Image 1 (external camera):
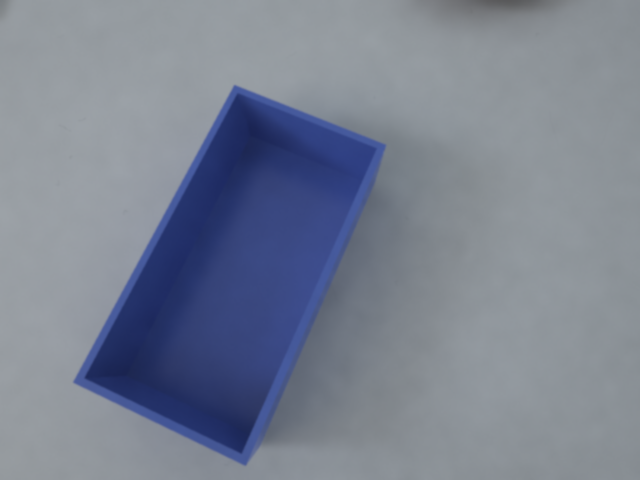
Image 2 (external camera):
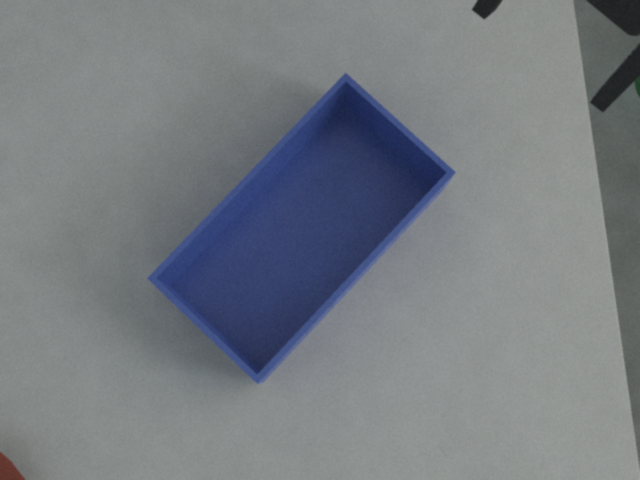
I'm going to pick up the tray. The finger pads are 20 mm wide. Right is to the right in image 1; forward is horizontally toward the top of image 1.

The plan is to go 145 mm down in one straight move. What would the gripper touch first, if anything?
The table
